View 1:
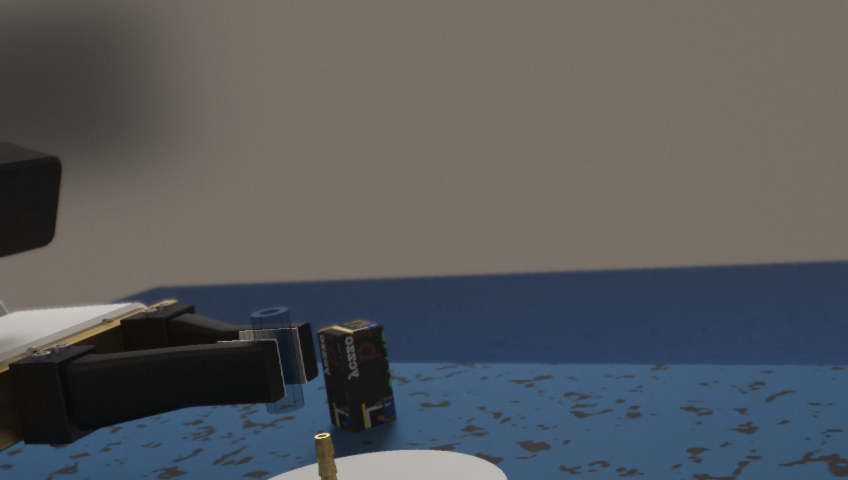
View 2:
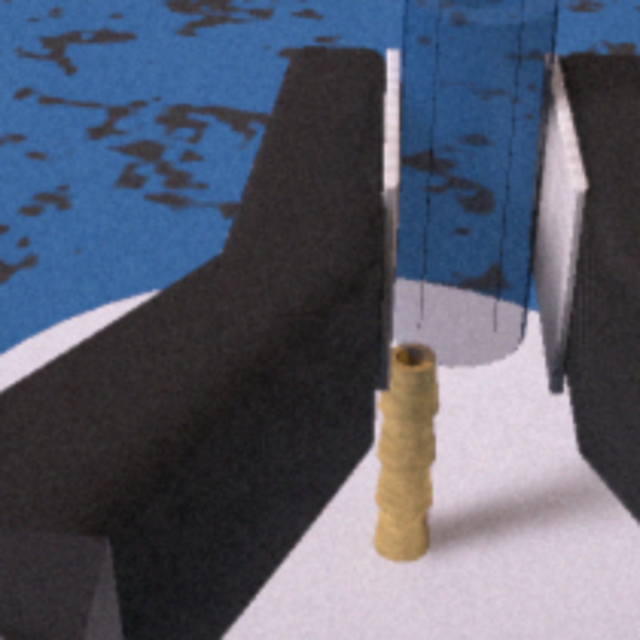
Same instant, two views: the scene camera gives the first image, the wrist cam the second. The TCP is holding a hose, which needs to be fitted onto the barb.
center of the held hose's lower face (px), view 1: (286, 408)
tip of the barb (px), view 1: (322, 435)
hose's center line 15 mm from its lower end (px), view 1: (277, 356)
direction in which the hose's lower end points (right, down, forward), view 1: [0.15, 0.98, 0.15]
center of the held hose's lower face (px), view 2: (457, 328)
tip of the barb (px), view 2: (411, 357)
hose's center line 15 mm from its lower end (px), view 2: (470, 159)
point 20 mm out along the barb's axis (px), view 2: (421, 153)
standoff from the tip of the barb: 9 mm
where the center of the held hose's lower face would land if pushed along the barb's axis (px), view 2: (450, 418)
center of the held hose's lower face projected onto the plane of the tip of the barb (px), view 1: (291, 439)

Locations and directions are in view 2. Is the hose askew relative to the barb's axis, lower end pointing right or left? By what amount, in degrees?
left, 0.5°

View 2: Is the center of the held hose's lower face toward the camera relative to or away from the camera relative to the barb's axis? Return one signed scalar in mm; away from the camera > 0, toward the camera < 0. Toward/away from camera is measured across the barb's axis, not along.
-8

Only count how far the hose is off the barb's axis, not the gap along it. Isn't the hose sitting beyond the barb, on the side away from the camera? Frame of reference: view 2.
No

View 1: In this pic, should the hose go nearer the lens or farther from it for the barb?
Nearer
